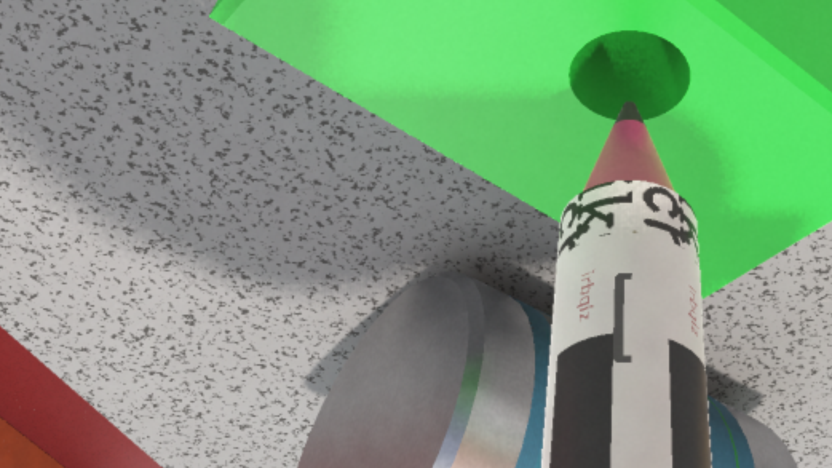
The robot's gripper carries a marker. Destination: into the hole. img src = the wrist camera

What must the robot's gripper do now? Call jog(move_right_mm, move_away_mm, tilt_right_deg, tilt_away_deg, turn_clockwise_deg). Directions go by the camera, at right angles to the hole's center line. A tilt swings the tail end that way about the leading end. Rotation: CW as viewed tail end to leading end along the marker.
jog(0.0, 0.0, 0, 0, 0)
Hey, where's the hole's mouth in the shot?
(629, 77)
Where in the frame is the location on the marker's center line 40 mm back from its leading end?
(627, 420)
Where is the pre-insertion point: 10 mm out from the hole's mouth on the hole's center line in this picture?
(629, 135)
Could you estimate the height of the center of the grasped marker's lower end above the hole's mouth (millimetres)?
4.9 mm
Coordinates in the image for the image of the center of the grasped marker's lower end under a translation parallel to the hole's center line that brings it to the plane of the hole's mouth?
(629, 77)
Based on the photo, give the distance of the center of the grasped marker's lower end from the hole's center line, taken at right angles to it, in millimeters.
0.0 mm
